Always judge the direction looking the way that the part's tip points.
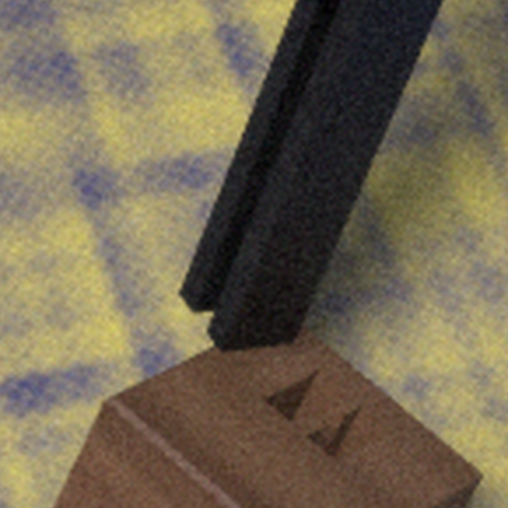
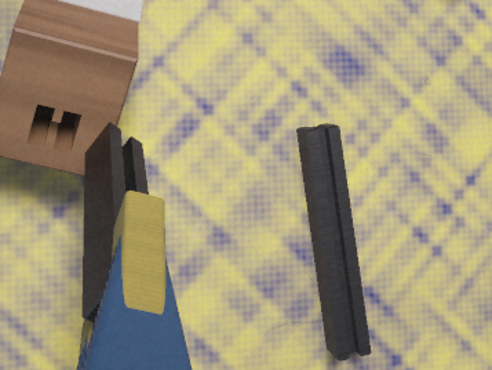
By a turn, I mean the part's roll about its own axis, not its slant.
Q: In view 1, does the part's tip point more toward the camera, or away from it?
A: away

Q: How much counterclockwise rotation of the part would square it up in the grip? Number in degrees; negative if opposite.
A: 21
